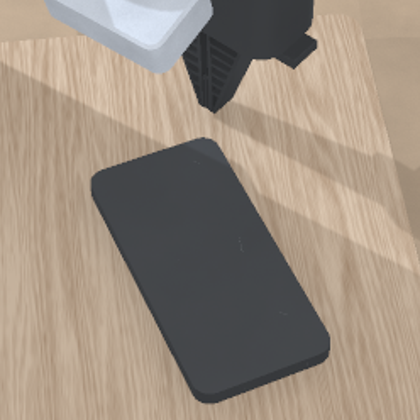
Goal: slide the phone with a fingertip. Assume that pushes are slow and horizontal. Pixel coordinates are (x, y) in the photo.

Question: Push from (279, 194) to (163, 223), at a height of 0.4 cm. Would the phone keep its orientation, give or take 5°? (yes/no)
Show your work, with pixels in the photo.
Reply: In the photo, it goes mostly left.
The center of mass is at (206, 263).
The push's line passes above the center of mass.
Pushing left, above the center of mass, turns it counterclockwise.
Answer: no
